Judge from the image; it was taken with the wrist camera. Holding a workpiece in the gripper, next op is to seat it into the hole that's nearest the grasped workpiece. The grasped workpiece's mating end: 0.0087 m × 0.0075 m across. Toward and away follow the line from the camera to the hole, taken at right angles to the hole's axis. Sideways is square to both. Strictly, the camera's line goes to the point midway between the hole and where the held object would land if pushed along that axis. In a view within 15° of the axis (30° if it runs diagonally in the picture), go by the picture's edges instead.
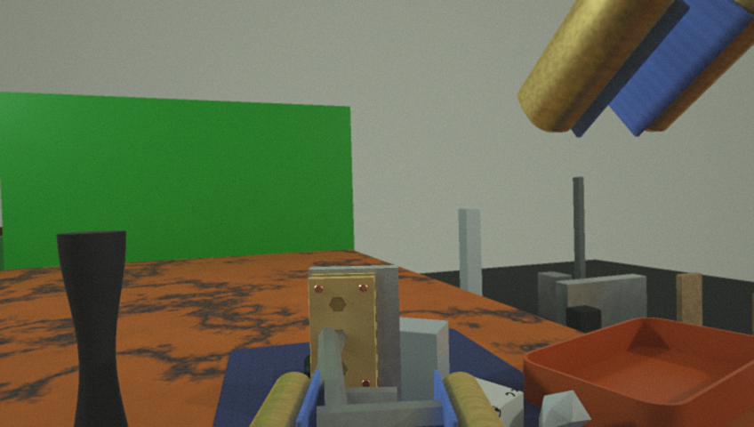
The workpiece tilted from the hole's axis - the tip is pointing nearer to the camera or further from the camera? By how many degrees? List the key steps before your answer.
Tip at [328, 335]
50 mm back along its center line: [330, 376]
If it were straight, that would be at [306, 380]
The difference has a component of 13.3 px nearer to the camera
At about 2.96 px/mm, that's 13.3 / 2.96 = 4.5 mm
Its back end leans asin(4.5 / 50) = 5° that way, so its tip points further from the camera
Answer: further, 5°

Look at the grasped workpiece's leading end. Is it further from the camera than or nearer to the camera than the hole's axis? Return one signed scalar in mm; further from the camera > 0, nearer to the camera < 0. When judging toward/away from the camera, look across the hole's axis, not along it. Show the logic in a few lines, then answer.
Tip at [328, 335], hole at [337, 304]
Gap along the axis ≈ 26.2 mm
Pushed straight in, it lands at [335, 319]
Its miss has a component of 14.3 px further from the camera
Scale that way ≈ 1.96 px/mm
Offset = 14.3 / 1.96 = 7.3 mm
Answer: 7.3

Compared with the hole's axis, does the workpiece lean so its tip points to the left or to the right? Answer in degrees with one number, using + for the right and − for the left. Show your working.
Tip at [328, 335]
50 mm back along its center line: [330, 376]
If it were straight, that would be at [306, 380]
The difference has a component of 20.2 px to the right
At about 3.0 px/mm, that's 20.2 / 3.0 = 6.7 mm
Its back end leans asin(6.7 / 50) = 8° that way, so its tip points to the left
Answer: -8

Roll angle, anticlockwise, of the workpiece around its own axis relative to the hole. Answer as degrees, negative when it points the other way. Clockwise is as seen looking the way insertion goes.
-2
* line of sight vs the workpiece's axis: 16°
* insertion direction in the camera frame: [0.03, -0.02, 1.00]
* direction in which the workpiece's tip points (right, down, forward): [-0.13, 0.00, 0.99]
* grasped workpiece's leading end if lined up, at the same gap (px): [330, 318]
